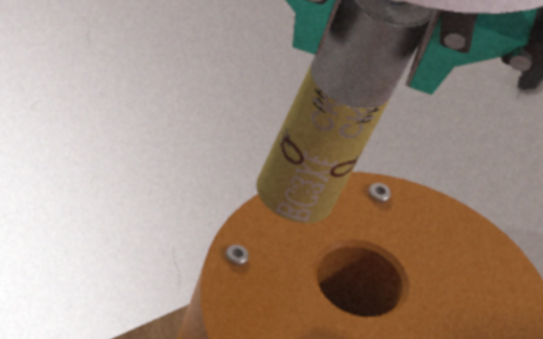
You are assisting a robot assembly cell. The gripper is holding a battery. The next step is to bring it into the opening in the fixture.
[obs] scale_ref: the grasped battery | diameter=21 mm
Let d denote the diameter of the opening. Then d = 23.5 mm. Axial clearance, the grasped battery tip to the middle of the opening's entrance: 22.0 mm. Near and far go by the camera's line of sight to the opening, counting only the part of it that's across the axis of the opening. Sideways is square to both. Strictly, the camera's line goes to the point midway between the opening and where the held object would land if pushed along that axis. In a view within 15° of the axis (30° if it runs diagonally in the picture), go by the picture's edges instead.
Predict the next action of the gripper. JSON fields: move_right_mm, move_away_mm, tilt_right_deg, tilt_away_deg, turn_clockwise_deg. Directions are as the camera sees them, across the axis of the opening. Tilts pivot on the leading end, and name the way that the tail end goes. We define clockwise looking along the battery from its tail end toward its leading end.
{"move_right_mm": 24.7, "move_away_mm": 0.4, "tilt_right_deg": -3, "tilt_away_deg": -6, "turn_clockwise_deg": 0}

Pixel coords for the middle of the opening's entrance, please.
(361, 278)

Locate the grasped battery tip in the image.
(294, 194)

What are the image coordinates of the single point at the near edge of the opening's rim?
(348, 309)

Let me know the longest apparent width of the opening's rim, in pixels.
89

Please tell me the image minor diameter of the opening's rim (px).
67

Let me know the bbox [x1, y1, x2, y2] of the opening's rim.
[317, 243, 404, 314]

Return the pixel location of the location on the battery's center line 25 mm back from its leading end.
(327, 128)

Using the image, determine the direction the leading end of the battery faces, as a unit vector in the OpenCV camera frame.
[-0.16, 0.63, 0.76]

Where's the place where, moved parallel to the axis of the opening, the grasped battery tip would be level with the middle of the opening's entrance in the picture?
(274, 244)

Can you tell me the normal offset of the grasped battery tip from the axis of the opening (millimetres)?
24.7
